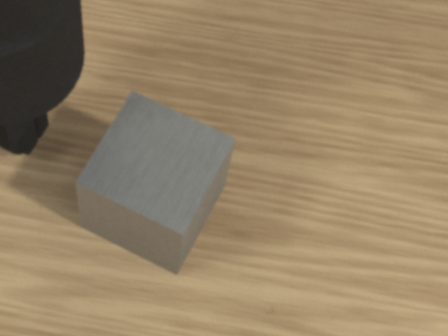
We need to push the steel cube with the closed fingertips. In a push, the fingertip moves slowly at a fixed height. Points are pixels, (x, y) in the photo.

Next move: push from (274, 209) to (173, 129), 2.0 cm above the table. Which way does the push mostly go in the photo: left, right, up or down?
left

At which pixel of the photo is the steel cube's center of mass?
(154, 184)

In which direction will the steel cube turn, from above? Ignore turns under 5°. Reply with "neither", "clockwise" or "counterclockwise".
counterclockwise
